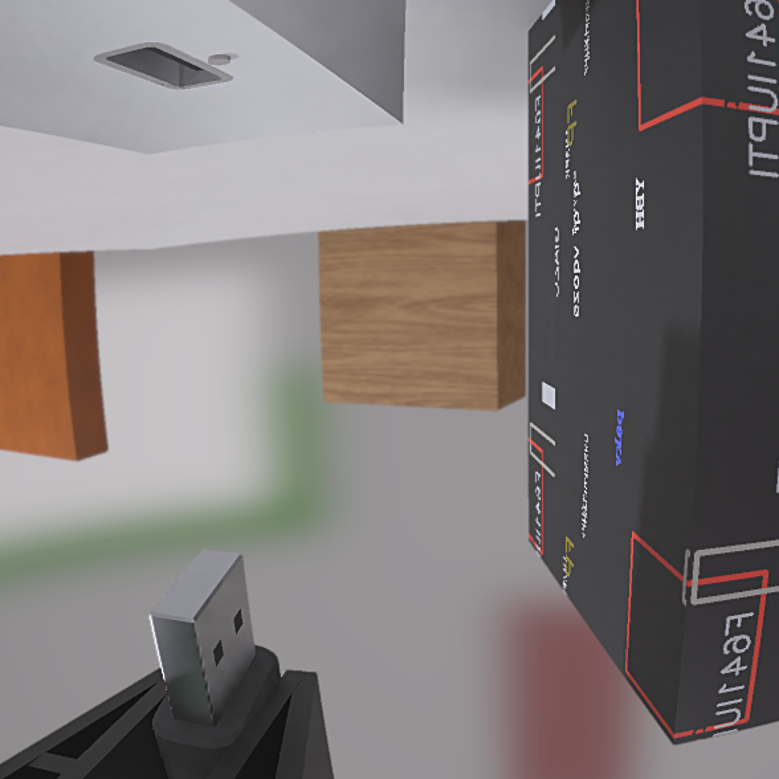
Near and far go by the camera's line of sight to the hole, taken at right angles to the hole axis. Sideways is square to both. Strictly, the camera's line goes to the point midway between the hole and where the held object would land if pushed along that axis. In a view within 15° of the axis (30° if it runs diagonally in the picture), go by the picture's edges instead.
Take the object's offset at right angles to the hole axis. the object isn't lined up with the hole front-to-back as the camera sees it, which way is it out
forward, toward the camera

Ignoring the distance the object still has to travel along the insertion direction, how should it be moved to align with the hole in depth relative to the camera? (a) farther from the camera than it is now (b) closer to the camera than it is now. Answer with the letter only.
a

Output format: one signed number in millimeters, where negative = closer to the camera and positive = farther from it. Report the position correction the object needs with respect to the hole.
2.9

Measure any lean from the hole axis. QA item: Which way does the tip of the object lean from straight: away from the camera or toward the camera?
The tip leans 8° toward the camera.
